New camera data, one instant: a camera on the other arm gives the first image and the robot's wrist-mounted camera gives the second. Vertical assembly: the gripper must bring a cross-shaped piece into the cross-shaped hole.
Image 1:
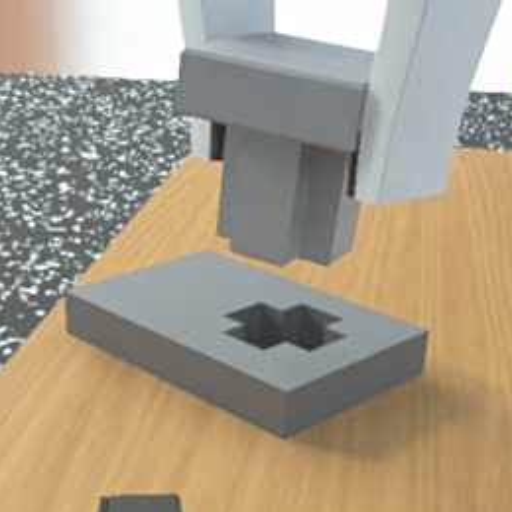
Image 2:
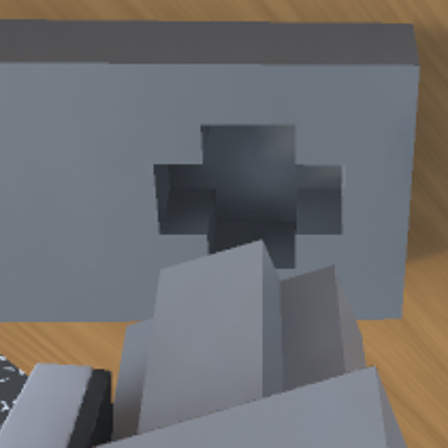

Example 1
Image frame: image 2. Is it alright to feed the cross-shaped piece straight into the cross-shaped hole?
Not yet. Swing the cross-shaped piece's back end 4° left and 2° away from the camera, pivoting on its leading end. Twist it 17° clockwise, as seen from its back end. Shift the cross-shaped piece 2 mm left and 3 mm towards the camera. Then slide it straight in.
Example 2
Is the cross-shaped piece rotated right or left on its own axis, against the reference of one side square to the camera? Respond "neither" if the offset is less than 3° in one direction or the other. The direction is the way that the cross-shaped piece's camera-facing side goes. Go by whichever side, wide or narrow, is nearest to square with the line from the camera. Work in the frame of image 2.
left
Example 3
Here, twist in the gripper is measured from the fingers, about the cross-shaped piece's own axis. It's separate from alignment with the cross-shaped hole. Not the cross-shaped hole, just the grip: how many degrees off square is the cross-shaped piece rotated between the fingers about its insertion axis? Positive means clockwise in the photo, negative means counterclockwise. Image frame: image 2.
-21°
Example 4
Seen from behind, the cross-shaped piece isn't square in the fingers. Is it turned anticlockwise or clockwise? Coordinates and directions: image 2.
anticlockwise
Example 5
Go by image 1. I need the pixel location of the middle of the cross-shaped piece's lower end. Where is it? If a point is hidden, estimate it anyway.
[283, 244]
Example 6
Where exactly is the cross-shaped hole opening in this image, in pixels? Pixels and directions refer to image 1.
[284, 325]
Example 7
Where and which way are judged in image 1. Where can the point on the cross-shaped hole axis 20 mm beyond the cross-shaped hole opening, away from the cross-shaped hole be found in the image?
[288, 255]
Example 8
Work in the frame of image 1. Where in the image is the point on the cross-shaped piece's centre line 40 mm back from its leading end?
[306, 83]
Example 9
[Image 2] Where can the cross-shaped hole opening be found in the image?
[250, 200]
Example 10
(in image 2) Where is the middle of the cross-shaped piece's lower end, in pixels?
[247, 327]
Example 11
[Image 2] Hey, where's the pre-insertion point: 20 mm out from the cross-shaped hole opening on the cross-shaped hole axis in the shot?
[240, 289]
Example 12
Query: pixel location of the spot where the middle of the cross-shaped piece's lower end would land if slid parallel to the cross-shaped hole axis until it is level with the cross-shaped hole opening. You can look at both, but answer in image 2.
[258, 215]
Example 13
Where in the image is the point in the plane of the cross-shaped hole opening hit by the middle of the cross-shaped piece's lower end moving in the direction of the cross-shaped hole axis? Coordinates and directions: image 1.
[278, 330]
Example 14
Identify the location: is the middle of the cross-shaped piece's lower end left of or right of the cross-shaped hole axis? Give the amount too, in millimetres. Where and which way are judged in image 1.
left, 1 mm
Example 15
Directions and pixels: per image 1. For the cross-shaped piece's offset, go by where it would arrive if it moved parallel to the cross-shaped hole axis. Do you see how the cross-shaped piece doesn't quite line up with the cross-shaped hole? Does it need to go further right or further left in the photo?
It needs to go further right.
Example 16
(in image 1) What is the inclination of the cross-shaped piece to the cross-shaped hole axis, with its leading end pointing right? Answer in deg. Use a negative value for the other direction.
-4
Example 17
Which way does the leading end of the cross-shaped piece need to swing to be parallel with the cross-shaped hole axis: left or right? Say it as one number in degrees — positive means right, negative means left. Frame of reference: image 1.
4
